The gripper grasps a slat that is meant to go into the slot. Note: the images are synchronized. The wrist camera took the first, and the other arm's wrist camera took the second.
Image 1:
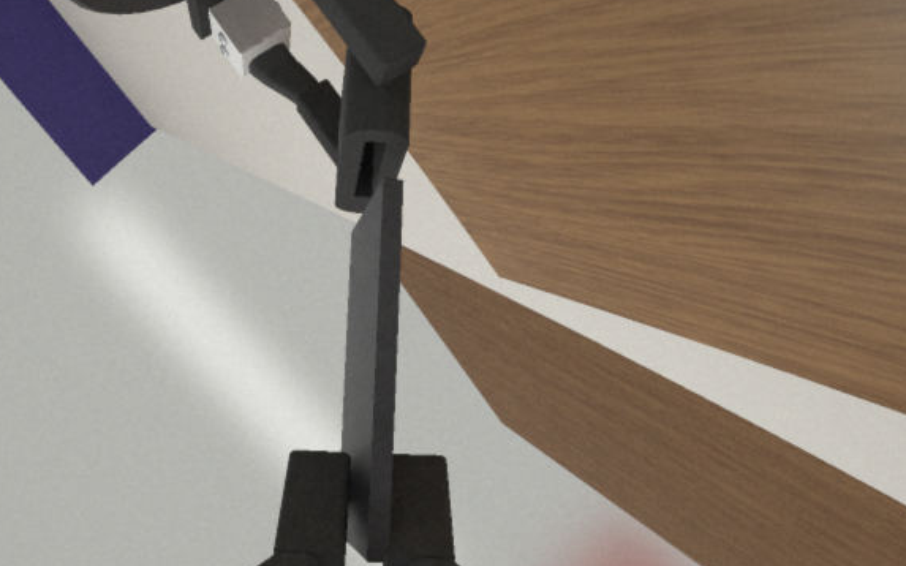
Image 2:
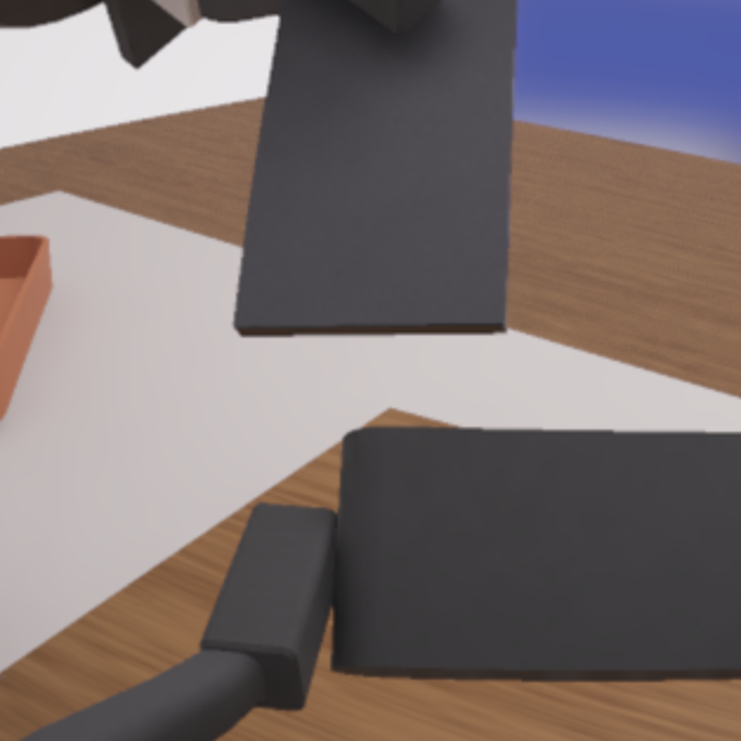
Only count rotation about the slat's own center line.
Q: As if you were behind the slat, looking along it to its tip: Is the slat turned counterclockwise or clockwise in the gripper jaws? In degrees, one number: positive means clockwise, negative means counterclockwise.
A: 10
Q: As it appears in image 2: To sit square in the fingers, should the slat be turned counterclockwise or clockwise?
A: Clockwise
